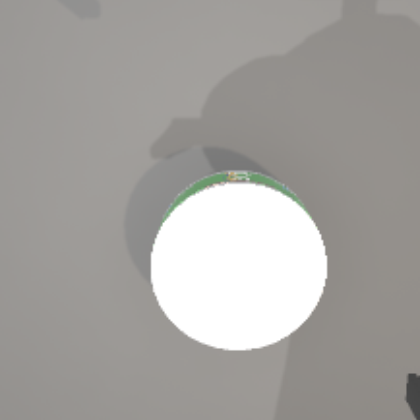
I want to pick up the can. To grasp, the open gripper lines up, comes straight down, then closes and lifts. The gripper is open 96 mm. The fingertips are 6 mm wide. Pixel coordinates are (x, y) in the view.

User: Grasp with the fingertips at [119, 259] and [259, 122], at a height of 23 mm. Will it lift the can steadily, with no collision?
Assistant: No
